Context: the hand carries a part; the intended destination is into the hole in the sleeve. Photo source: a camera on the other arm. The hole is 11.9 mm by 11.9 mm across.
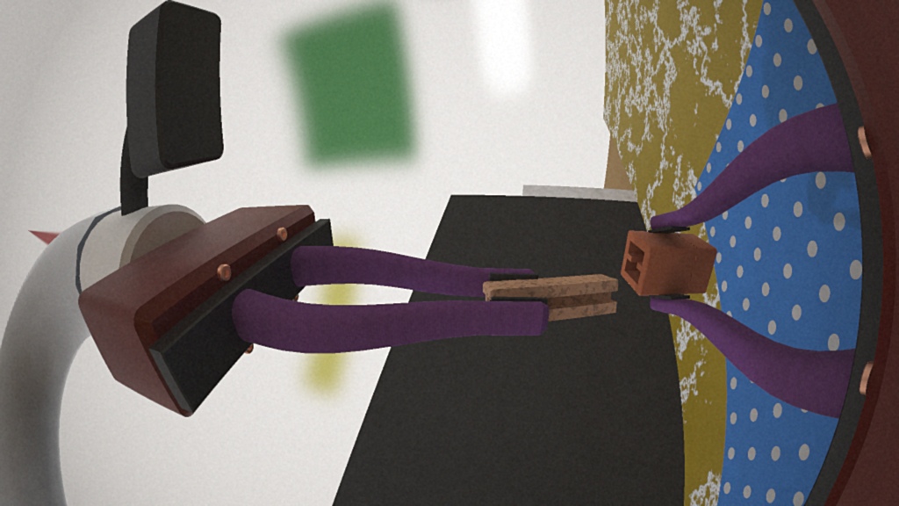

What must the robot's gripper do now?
Tilt the part's rear end 4° toward the top of the picture and 10° further from the camera, pivoting on its tip. Turn it 15° clockwise, as seen from its rear end. Move the part 10.2 mm toward the top of the picture and 6.1 mm further from the camera. Then push it straight in.
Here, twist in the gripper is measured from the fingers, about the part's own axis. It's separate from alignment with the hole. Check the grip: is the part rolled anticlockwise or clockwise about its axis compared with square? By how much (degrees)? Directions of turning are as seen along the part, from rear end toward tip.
anticlockwise, 15°
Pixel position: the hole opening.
[634, 262]
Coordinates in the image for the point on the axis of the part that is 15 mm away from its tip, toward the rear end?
[569, 296]
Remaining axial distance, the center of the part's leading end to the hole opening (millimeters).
12.4 mm
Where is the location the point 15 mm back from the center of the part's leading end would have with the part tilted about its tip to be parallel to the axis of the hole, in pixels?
[566, 292]
